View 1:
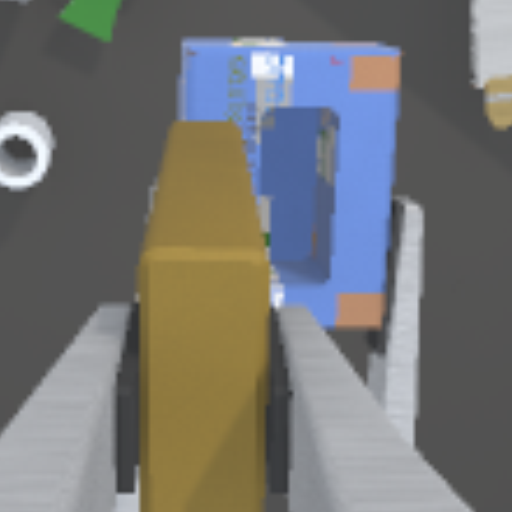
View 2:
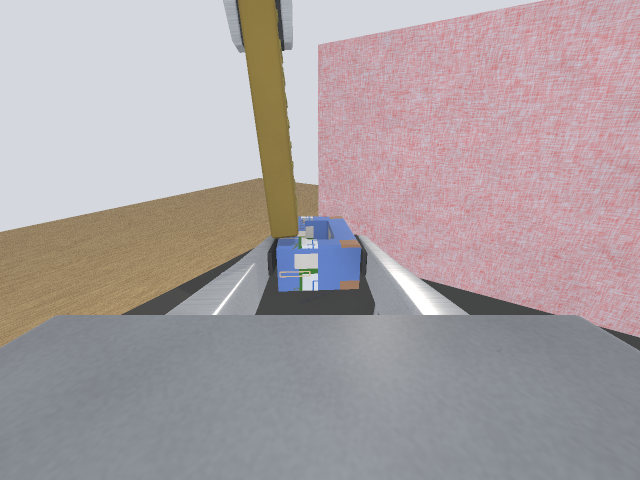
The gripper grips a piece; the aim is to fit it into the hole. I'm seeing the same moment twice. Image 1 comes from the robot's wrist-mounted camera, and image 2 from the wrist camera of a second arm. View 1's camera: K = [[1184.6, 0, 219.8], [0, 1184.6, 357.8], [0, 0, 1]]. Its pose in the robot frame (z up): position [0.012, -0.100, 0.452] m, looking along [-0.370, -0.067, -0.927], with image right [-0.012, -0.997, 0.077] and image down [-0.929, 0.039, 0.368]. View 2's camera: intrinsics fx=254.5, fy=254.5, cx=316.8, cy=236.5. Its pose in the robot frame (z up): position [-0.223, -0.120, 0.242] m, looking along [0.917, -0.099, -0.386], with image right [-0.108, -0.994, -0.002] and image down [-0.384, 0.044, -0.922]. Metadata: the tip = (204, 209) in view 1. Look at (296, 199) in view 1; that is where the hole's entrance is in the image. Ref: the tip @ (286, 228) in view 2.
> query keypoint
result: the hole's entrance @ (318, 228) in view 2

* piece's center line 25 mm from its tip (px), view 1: (204, 232)
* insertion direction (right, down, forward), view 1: [-0.09, -0.32, 0.94]
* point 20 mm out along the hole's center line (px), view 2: (318, 200)
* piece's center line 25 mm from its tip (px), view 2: (281, 191)
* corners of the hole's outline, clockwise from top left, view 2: (304, 220), (328, 220), (335, 239), (305, 239)
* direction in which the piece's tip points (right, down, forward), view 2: [0.07, 0.94, 0.34]
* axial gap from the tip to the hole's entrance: 1.6 mm
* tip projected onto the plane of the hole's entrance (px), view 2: (286, 230)
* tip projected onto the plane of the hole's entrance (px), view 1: (203, 208)

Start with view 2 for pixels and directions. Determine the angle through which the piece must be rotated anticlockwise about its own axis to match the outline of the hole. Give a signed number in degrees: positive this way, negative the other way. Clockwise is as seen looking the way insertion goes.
-1

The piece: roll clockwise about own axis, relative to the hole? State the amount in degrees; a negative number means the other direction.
-1

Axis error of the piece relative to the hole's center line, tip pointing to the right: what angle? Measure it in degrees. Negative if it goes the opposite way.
4

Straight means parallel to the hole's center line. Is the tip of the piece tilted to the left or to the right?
The tip is tilted to the right.

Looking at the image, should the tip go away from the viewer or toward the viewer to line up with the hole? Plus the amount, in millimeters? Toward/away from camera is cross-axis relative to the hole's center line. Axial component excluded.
2.6 mm away

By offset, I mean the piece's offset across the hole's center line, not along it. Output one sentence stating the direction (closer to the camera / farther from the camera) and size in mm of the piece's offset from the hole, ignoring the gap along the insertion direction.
The piece is 2.6 mm closer to the camera.

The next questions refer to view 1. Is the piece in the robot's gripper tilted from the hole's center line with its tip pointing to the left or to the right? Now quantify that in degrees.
4° right
